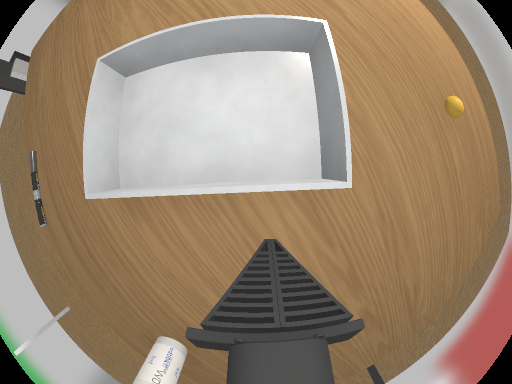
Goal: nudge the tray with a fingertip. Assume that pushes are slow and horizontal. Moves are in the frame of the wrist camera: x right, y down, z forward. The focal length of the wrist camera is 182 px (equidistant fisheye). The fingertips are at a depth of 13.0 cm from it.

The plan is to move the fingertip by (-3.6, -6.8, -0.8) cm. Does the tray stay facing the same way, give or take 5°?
Yes.

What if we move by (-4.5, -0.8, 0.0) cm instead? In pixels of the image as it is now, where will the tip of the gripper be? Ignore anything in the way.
(209, 233)

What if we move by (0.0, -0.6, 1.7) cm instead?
(268, 232)
